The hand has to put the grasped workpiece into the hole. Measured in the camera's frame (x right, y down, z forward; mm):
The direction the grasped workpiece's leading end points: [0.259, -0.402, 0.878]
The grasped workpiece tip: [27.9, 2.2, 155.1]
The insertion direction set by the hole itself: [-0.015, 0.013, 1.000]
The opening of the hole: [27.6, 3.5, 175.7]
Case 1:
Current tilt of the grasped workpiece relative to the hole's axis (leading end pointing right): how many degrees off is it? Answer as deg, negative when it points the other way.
16
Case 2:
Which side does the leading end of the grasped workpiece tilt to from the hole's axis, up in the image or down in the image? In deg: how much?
Up, 24°
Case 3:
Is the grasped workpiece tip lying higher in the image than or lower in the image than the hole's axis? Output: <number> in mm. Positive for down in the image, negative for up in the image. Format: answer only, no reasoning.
-1.0
